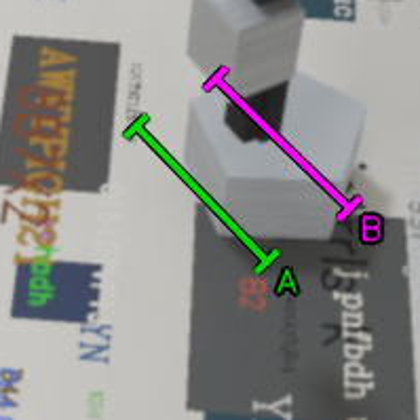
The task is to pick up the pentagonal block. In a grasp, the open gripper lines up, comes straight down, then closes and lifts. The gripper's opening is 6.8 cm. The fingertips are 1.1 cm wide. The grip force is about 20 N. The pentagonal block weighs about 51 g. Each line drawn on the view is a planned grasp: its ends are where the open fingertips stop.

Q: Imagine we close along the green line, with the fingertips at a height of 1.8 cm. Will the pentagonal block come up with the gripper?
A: No.
